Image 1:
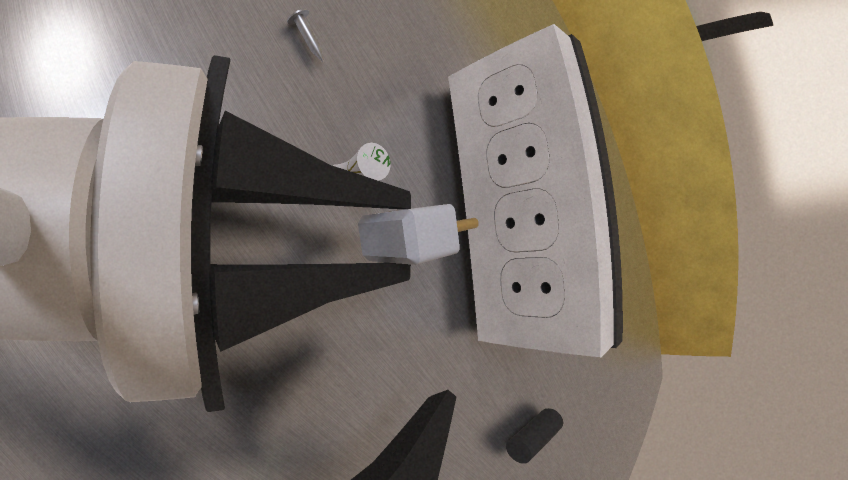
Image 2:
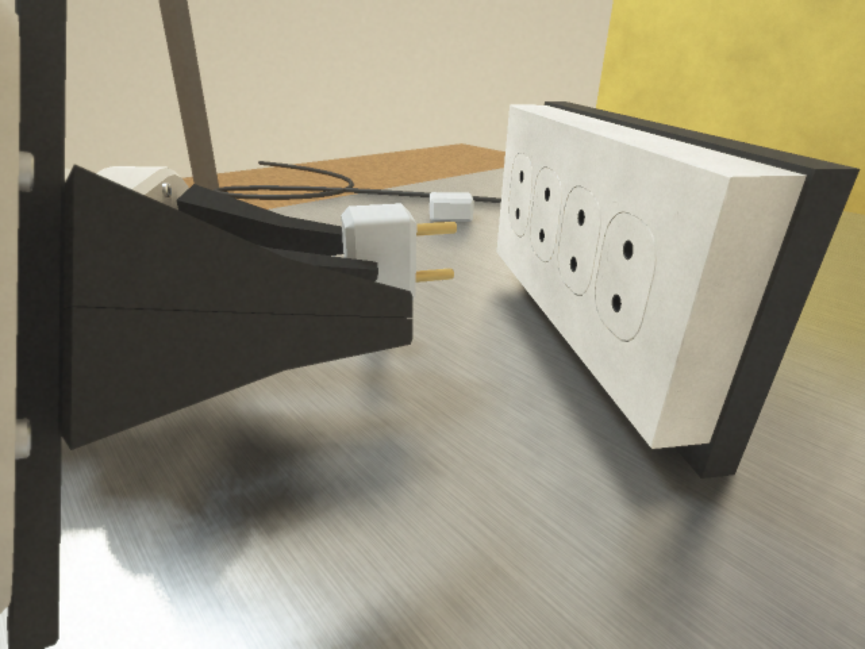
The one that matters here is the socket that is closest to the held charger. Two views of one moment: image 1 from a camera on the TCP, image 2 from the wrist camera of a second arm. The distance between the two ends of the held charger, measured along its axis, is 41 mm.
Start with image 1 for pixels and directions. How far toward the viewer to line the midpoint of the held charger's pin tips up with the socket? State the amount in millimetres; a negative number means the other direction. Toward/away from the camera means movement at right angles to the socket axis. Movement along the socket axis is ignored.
2.6

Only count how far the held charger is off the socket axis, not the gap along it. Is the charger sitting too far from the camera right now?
Yes

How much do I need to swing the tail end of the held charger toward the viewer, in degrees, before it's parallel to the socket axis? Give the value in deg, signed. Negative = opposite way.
0

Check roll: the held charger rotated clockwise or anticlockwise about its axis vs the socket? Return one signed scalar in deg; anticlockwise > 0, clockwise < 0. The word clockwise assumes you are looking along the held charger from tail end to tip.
-4

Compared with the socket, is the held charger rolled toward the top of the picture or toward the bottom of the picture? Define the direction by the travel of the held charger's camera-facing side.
Down
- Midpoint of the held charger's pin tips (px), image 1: (458, 223)
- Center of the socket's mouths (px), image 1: (524, 221)
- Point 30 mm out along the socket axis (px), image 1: (490, 223)
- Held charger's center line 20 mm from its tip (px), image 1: (424, 230)
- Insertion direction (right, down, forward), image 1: [0.76, -0.08, 0.65]
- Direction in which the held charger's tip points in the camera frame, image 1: [0.75, -0.17, 0.64]
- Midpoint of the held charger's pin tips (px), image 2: (454, 251)
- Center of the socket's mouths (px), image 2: (577, 241)
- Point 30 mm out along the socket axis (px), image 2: (503, 243)
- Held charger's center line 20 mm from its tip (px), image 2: (402, 255)
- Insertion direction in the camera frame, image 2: [0.99, -0.06, 0.16]
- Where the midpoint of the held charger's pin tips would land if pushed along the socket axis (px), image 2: (575, 246)
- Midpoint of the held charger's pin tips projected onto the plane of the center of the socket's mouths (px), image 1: (520, 219)

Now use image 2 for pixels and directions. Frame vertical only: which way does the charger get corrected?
Toward the top
